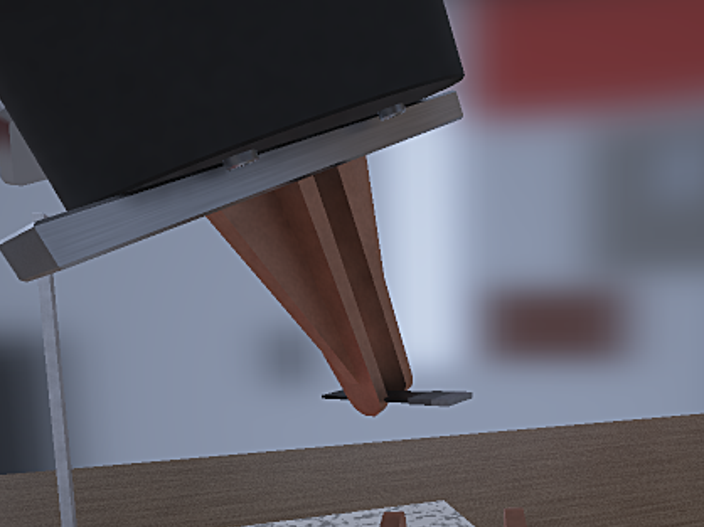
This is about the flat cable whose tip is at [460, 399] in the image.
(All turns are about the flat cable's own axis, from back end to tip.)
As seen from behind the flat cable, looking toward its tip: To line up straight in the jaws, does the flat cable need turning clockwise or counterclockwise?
clockwise
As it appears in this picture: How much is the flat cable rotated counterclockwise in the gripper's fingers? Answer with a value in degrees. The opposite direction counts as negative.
-19
